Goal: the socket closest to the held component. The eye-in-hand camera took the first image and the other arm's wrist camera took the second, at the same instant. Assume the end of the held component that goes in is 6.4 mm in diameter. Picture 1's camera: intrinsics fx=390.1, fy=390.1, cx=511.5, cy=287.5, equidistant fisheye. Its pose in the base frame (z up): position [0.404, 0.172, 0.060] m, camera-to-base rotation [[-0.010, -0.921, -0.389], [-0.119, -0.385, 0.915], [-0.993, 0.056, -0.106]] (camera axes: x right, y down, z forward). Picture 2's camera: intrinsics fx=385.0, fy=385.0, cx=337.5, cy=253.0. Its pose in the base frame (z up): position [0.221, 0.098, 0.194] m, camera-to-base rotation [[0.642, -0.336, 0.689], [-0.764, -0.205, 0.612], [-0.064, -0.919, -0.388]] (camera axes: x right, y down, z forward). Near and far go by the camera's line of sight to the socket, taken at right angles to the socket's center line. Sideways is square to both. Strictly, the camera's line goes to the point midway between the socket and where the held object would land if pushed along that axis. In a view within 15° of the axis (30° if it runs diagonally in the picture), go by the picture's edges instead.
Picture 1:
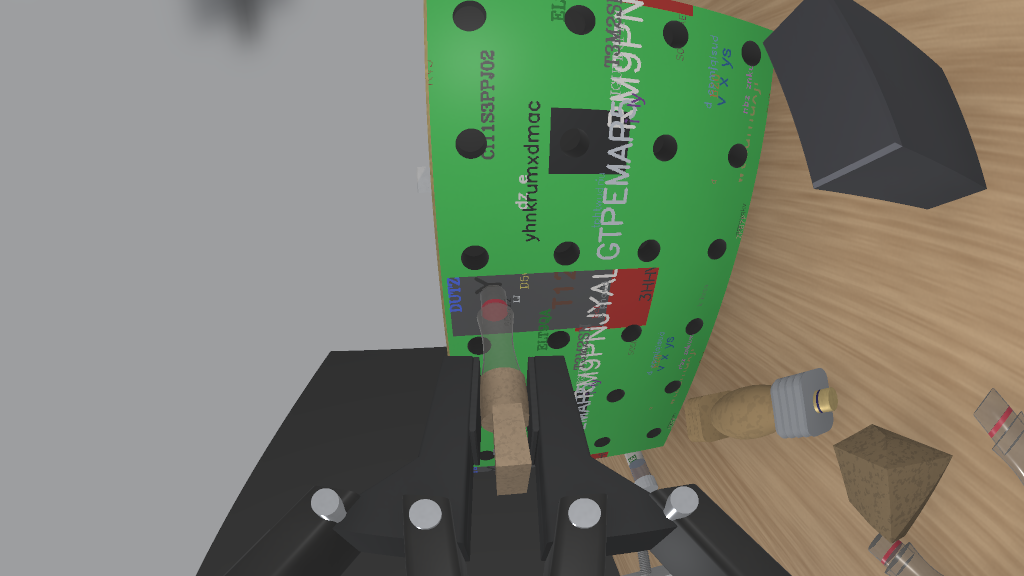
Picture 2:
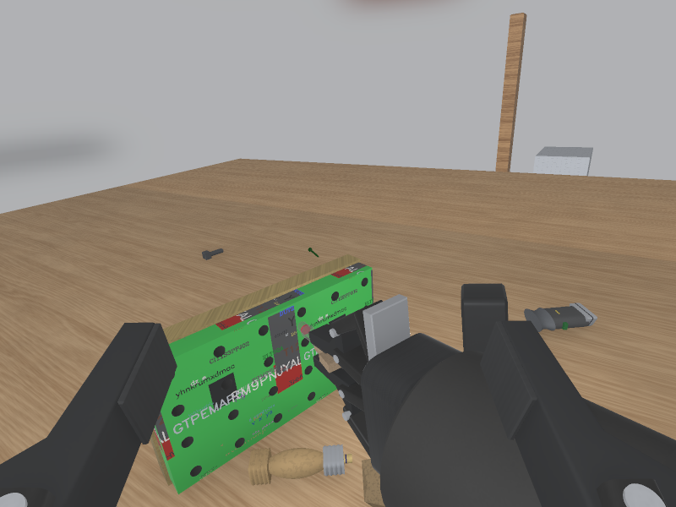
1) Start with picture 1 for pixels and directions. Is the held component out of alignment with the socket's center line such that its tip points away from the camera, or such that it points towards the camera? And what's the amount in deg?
9° towards

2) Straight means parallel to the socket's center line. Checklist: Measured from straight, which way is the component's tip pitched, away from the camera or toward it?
The tip is pitched 9° toward the camera.

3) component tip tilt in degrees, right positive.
2

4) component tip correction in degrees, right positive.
-2

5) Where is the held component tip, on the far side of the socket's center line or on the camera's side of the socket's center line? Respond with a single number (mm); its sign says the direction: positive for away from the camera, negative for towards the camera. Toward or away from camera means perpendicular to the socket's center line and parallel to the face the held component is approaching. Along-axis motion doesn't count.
6.6

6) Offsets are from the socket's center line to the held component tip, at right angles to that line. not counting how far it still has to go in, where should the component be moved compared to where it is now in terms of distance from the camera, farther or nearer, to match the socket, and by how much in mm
nearer, 6.6 mm

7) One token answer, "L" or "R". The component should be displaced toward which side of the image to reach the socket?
L

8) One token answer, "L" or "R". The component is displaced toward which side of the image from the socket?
R

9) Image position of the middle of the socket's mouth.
(474, 257)

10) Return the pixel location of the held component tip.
(493, 294)

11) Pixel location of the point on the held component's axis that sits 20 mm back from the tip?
(499, 356)

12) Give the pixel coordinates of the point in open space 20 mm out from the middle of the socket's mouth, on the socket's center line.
(478, 300)

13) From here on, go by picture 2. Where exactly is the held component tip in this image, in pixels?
(301, 325)

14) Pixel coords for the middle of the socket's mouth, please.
(301, 312)

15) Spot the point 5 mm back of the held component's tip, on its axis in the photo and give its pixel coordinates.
(305, 329)

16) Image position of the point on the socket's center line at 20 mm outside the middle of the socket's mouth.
(319, 323)

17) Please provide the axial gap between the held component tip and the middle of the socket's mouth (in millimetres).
8.0

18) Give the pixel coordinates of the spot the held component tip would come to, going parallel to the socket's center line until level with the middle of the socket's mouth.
(294, 321)

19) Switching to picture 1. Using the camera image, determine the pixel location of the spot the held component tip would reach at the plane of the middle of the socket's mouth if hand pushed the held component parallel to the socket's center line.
(490, 278)

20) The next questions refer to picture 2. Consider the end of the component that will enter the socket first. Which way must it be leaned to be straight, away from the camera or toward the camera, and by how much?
Toward the camera, 7°

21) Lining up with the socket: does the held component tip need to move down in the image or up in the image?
Up

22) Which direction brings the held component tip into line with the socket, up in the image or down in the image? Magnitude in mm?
7.4 mm up
